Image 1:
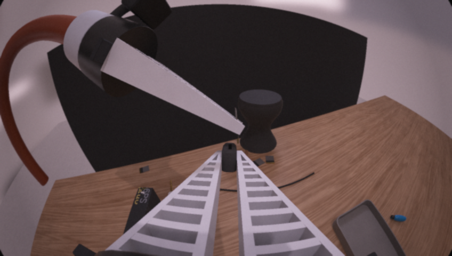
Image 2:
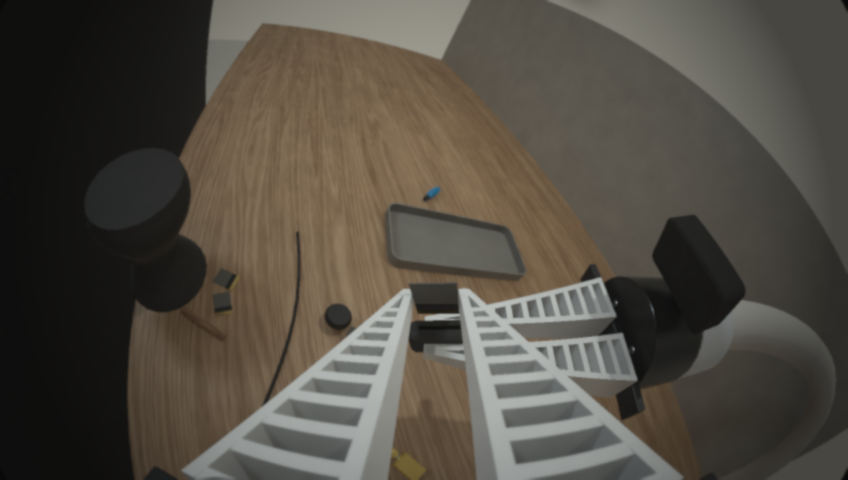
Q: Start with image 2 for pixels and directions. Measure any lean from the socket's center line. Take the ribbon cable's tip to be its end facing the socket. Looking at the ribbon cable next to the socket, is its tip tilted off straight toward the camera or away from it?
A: Its tip is tilted off away from the camera.
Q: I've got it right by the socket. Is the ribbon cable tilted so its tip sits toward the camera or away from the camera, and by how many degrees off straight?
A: Tip away from the camera, 5°
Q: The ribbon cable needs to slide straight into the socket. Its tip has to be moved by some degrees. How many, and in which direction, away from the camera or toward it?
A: 5 degrees, toward the camera.
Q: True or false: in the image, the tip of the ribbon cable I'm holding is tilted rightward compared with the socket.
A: True
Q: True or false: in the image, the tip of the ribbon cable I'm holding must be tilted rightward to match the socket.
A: False
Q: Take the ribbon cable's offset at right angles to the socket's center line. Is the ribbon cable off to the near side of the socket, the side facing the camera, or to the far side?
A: far
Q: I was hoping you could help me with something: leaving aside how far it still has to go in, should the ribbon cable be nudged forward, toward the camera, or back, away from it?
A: forward
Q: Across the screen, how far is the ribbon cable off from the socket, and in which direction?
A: 0.8 mm to the left
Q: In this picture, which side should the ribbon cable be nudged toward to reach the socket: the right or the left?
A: It should be nudged toward the right.
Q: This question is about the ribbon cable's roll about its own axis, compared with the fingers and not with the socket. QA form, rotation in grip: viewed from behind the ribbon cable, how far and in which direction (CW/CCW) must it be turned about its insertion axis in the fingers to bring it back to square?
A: 3° CCW
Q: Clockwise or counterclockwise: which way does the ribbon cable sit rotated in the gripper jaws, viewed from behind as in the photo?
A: Clockwise
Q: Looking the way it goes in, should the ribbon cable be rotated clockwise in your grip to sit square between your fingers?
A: No
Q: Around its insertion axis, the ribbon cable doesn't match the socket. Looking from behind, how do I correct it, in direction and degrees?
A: Counter-clockwise by 3°
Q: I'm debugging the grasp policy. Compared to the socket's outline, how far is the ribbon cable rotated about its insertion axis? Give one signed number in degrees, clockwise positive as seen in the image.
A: 3°
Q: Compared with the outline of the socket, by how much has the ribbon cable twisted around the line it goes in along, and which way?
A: Clockwise, 3°.
